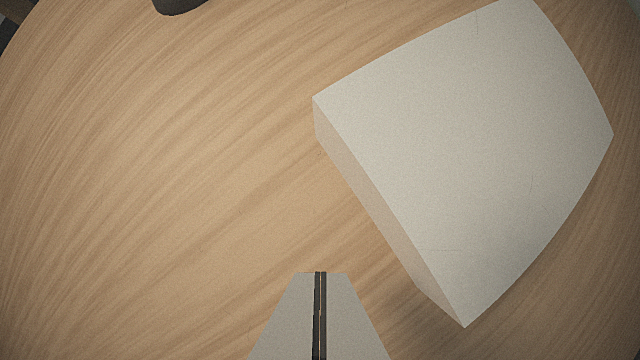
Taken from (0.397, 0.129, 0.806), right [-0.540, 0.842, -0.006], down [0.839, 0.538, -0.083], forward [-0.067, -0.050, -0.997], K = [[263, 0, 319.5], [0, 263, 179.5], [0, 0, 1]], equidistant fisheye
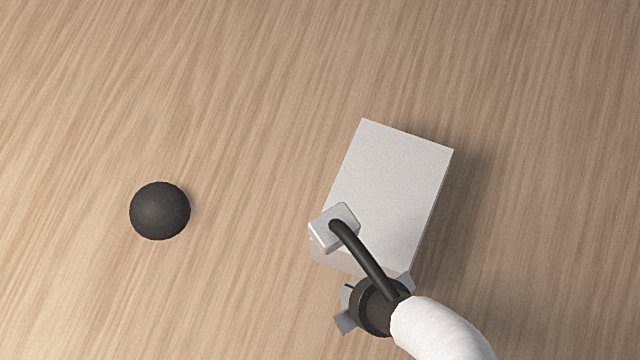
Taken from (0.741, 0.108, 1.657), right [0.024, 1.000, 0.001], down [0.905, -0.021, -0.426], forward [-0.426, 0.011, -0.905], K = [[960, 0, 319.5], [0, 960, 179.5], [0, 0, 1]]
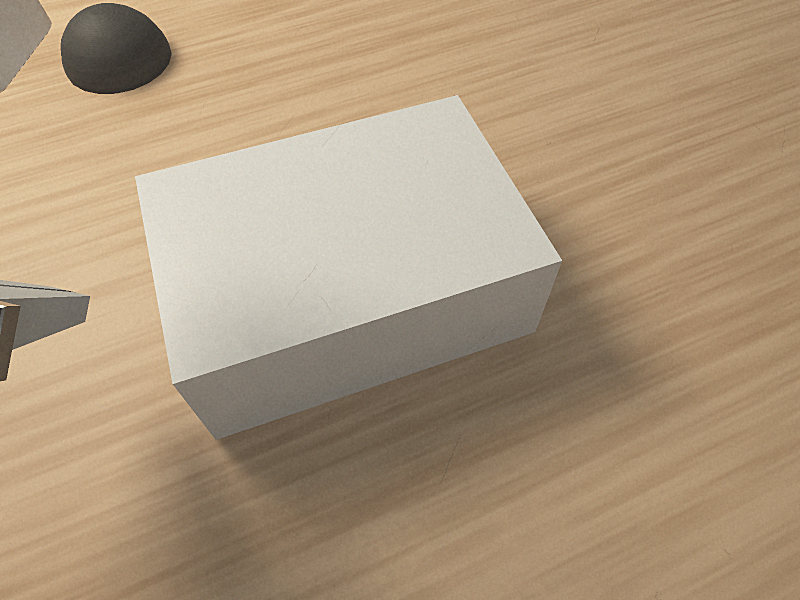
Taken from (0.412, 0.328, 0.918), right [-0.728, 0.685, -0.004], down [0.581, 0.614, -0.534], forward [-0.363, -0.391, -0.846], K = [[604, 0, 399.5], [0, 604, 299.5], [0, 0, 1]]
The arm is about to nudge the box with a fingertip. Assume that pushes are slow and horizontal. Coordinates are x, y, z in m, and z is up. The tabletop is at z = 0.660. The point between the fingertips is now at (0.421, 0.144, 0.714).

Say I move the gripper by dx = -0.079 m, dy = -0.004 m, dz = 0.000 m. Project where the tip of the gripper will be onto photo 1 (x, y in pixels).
(418, 97)

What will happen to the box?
It slides, and turns clockwise by about 20° (seen from above).
